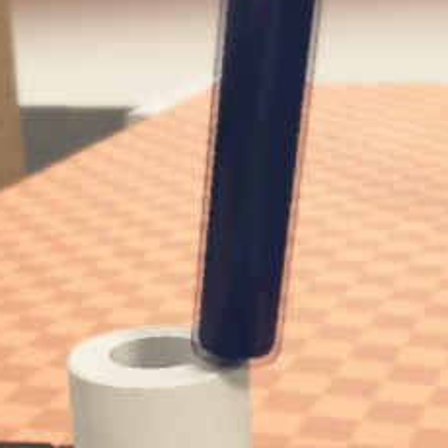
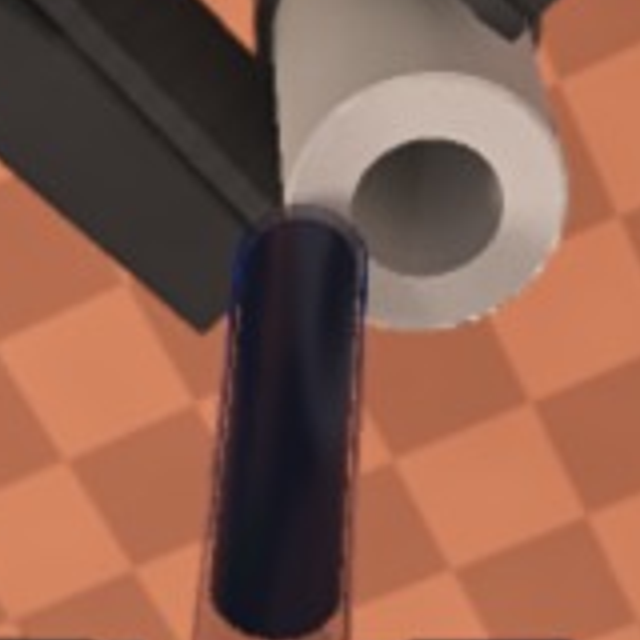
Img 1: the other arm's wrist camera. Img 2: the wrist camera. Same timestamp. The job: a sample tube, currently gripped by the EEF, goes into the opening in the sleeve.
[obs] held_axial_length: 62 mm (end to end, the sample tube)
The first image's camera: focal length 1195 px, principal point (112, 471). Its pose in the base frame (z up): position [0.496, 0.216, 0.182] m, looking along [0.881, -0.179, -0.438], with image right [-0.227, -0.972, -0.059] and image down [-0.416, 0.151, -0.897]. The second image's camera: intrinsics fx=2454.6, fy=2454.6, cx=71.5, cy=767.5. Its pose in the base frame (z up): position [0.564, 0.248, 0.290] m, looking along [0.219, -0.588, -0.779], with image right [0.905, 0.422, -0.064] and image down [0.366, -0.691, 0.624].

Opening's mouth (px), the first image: (157, 352)
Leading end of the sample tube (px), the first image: (234, 355)
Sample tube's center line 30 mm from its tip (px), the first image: (267, 31)
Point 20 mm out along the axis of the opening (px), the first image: (146, 152)
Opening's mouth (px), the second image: (426, 208)
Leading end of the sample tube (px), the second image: (302, 255)
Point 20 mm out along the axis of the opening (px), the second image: (452, 361)
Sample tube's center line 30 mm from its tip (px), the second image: (279, 540)
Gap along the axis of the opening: 0.6 mm
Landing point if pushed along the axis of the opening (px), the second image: (302, 251)
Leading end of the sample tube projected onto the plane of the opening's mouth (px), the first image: (234, 361)
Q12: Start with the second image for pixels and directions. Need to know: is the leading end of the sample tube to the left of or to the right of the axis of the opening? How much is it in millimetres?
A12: Left, 8.5 mm
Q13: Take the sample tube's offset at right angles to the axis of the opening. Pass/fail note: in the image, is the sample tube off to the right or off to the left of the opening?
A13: Off to the left
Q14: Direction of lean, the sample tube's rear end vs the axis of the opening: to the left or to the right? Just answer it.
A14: Left
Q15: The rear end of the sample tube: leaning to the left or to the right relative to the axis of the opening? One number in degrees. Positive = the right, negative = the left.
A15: -5
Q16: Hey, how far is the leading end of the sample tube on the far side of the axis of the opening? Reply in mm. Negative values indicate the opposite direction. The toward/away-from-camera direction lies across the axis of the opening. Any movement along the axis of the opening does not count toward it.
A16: 1.7
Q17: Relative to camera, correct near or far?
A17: Near
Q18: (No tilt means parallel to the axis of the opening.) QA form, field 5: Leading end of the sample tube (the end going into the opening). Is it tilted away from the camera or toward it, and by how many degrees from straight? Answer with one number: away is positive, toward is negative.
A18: -5°
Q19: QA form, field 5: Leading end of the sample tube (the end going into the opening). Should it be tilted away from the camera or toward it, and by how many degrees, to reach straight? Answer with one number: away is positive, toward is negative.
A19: 5°
